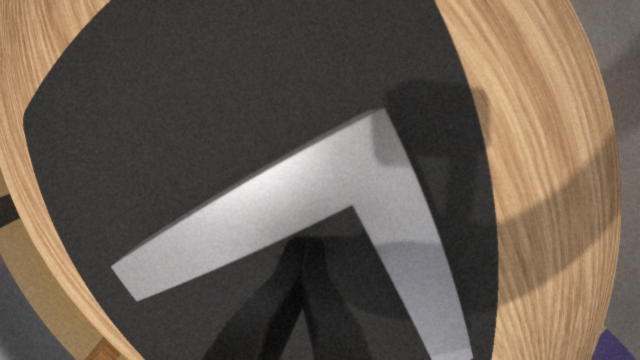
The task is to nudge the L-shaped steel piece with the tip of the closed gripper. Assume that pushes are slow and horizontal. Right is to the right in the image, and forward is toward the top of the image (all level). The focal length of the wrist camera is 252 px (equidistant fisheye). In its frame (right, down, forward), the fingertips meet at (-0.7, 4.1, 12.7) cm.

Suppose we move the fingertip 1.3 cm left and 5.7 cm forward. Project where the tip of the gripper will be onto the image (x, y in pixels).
(275, 147)

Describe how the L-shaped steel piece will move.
It slides, and turns clockwise by about 15° (seen from above).
